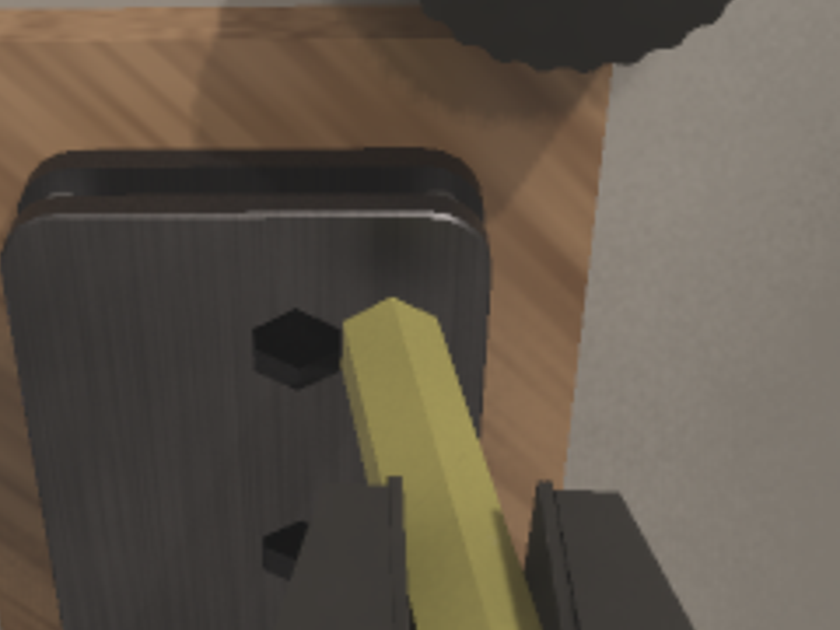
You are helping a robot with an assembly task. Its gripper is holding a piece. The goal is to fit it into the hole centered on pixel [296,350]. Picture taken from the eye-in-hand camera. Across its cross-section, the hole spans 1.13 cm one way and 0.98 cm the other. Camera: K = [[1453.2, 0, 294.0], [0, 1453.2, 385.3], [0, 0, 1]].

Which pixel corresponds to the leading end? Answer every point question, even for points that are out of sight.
[387, 339]
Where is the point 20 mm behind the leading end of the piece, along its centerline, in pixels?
[421, 458]
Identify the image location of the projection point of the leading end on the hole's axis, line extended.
[294, 396]
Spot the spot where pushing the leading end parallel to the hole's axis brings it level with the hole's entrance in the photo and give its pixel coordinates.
[386, 294]
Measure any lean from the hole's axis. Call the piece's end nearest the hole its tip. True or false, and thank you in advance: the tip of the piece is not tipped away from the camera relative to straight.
False
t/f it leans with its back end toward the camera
true
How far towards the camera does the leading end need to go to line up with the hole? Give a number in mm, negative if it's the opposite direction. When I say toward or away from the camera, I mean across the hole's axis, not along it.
-7
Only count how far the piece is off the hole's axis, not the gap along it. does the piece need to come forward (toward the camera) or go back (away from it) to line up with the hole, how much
back, 7 mm
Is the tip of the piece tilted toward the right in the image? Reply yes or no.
no
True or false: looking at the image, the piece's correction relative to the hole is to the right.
False
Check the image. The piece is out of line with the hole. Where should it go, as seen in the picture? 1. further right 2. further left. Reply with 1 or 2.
2
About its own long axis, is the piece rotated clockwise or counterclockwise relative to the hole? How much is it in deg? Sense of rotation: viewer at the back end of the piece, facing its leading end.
2° clockwise
